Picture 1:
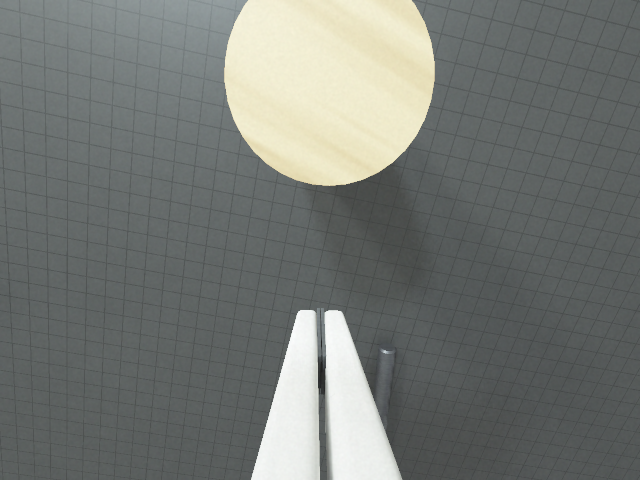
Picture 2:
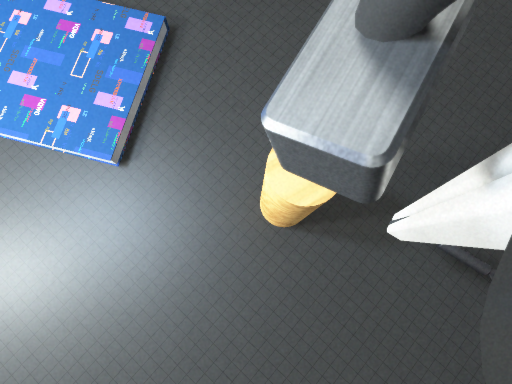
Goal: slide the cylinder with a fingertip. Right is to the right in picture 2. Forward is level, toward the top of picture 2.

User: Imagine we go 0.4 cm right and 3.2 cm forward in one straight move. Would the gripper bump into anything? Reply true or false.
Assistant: false
